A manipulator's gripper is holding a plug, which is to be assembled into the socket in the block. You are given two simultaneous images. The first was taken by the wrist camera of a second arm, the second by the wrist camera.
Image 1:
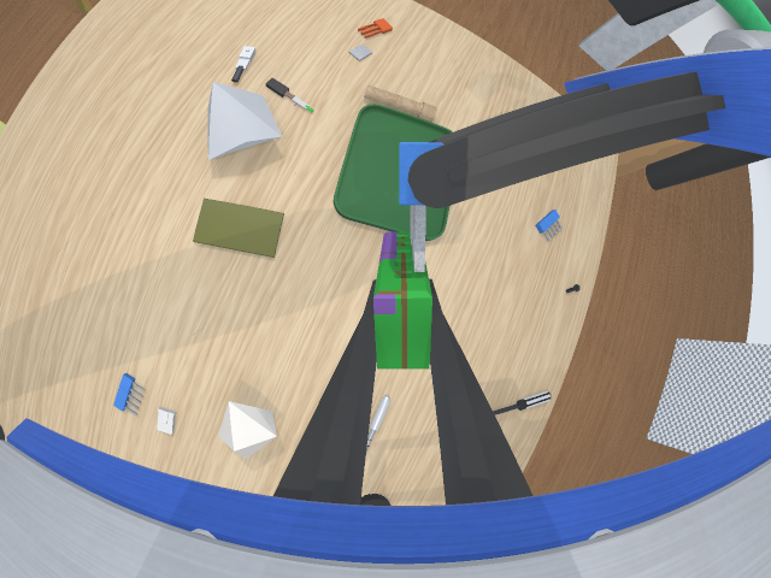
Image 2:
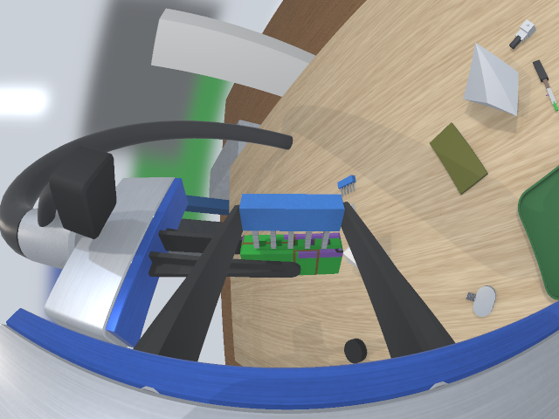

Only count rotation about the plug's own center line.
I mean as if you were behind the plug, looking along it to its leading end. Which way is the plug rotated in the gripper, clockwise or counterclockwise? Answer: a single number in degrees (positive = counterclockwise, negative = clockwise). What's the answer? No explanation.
0
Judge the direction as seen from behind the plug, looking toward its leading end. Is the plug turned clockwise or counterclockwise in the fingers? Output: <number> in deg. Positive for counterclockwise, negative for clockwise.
0
